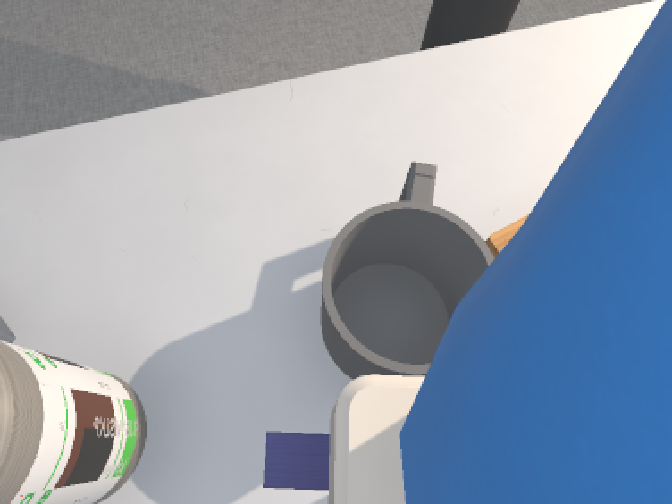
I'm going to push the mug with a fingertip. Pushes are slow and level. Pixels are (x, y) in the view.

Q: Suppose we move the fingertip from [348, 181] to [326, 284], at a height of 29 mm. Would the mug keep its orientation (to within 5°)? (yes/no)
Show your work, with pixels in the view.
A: In the view, it goes mostly down.
The center of mass is at [397, 295].
The push's line passes left of the center of mass.
Pushing down, left of the center of mass, turns it counterclockwise.
Answer: no
